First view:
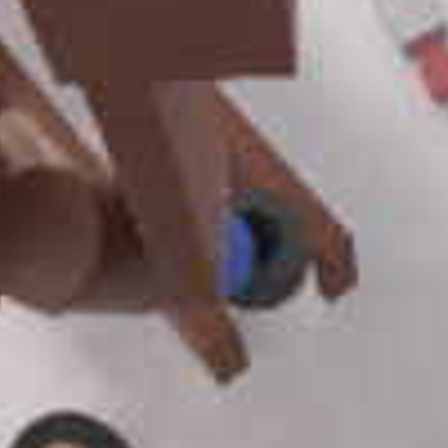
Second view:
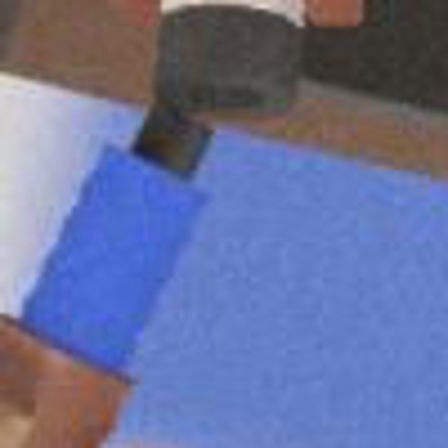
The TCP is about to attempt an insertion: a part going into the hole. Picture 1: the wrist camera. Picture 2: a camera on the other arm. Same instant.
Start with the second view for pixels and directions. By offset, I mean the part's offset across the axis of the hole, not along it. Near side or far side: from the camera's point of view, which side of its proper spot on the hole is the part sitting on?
Far side
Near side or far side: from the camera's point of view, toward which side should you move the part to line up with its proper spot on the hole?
Near side
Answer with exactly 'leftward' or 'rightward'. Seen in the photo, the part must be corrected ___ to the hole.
rightward
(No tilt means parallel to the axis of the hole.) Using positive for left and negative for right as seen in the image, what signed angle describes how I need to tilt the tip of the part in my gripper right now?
23°
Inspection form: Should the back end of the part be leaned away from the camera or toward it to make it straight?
The back end should be leaned 11° toward the camera.
